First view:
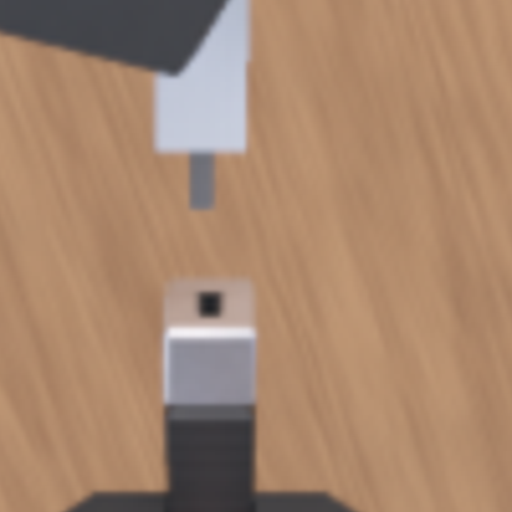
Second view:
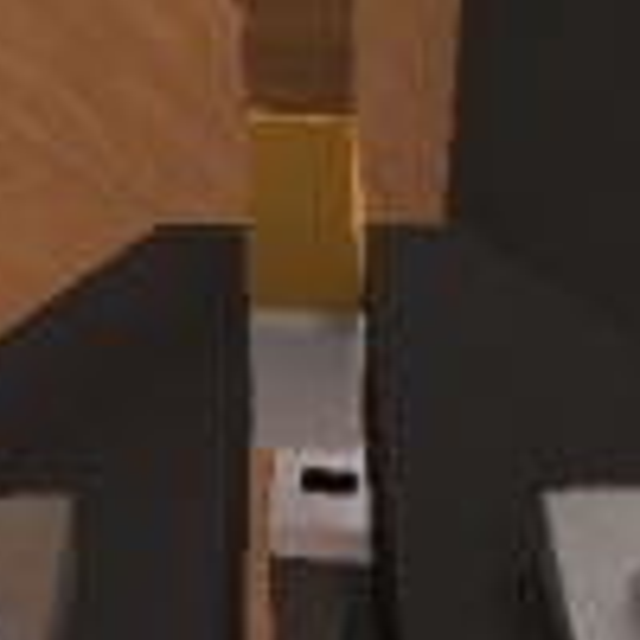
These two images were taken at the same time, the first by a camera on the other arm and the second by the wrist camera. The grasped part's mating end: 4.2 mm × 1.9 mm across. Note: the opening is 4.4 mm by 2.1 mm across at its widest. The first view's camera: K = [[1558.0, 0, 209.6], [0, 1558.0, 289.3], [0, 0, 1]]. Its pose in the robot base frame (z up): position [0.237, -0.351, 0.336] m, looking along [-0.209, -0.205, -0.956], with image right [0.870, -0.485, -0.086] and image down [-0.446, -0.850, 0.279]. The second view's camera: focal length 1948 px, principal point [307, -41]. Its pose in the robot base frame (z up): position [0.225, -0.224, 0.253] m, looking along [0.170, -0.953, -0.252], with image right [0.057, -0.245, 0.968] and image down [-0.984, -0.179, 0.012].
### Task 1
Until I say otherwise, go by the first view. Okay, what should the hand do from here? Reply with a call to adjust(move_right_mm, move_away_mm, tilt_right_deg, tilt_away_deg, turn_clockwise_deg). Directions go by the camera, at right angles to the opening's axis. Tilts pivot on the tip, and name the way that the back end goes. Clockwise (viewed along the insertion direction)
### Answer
adjust(0.7, -1.4, 0, 0, 1)
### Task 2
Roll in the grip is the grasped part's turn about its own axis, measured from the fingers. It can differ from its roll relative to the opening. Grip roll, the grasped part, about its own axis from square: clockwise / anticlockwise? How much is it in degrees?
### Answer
Unclear from this view: somewhere between 9° clockwise and 19° anticlockwise. I'd look again from closer, or from another side.
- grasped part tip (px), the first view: [201, 199]
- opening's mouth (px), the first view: [210, 303]
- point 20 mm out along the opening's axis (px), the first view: [210, 63]
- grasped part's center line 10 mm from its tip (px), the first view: [200, 76]
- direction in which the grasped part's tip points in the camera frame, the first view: [0.00, 0.90, 0.44]
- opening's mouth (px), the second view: [329, 481]
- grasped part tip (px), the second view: [310, 440]
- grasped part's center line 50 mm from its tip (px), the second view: [299, 39]
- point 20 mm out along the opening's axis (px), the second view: [329, 360]
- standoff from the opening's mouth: 8.5 mm
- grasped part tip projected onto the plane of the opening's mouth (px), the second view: [311, 488]
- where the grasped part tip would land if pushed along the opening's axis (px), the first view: [201, 295]
